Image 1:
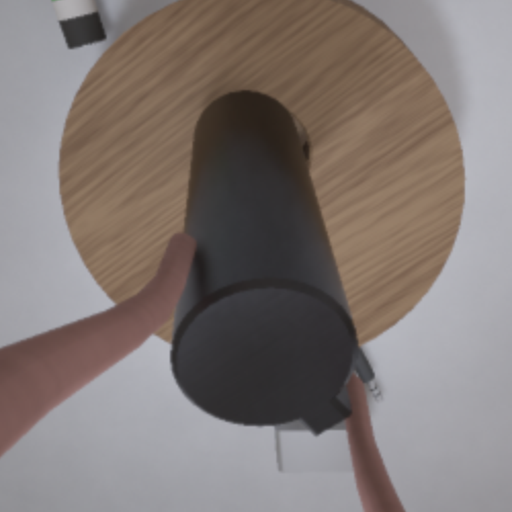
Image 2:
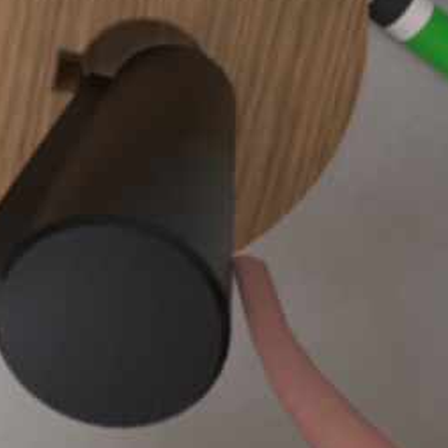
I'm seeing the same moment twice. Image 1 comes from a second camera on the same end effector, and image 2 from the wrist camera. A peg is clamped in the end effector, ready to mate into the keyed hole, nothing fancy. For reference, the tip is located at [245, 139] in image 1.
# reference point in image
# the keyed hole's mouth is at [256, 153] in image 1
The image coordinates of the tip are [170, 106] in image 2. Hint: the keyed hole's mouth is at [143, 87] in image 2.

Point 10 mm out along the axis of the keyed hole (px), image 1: [253, 163]
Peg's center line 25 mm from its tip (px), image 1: [248, 172]
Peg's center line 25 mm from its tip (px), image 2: [161, 139]
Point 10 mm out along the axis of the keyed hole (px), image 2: [145, 97]
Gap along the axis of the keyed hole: 6.4 mm
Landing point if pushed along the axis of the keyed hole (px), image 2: [168, 99]
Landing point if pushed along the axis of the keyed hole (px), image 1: [247, 133]
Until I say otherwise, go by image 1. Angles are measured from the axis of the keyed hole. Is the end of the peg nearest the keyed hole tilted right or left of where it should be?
left
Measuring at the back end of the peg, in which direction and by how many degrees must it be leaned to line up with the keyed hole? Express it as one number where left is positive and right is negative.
+9.0°
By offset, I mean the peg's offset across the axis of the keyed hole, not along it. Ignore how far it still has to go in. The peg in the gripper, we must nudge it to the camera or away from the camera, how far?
Away from the camera, 5.7 mm.
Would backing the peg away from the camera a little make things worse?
No
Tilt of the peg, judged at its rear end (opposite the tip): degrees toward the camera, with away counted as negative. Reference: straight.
-2.3°
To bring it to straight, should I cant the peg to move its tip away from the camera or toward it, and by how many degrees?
Tip away from the camera, 2.3°
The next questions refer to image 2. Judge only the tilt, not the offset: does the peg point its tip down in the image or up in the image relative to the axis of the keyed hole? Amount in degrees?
1.5 deg up
